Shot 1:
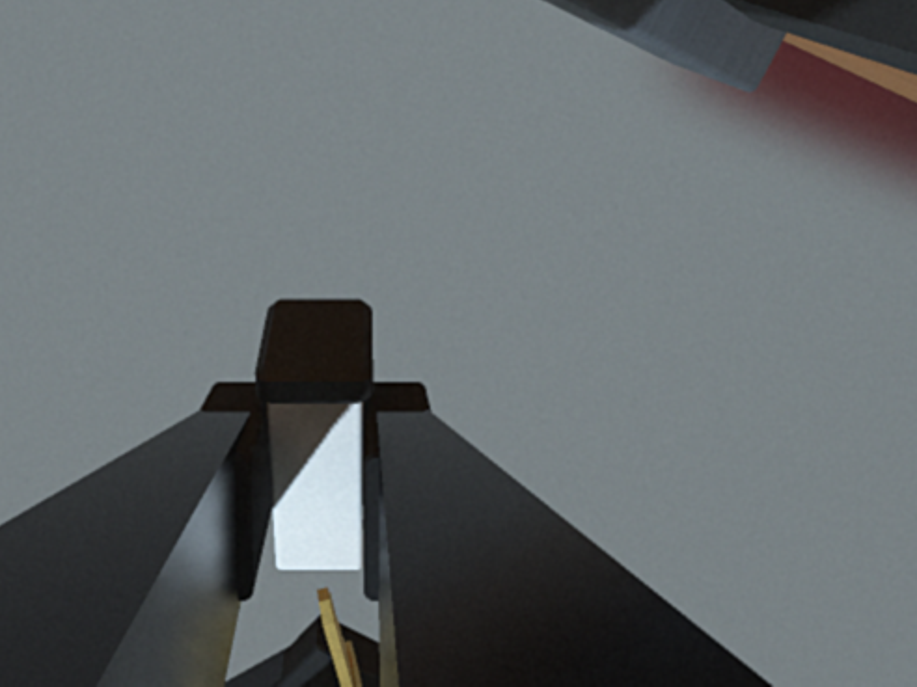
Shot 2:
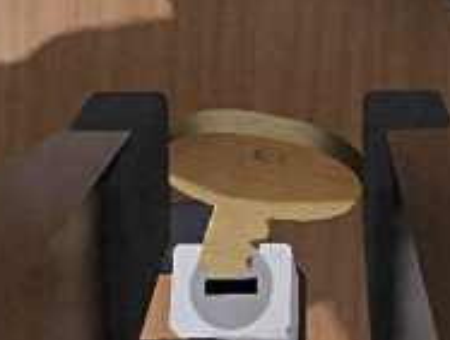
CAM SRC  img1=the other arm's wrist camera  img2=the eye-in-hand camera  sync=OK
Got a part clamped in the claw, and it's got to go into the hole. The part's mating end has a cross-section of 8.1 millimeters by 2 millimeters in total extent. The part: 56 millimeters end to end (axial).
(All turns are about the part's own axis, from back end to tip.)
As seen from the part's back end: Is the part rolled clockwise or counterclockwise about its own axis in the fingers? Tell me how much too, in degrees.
9 degrees clockwise
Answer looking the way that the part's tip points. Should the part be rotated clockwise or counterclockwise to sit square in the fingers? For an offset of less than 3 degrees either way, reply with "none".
Counterclockwise
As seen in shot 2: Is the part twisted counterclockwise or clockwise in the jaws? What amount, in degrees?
9 degrees clockwise
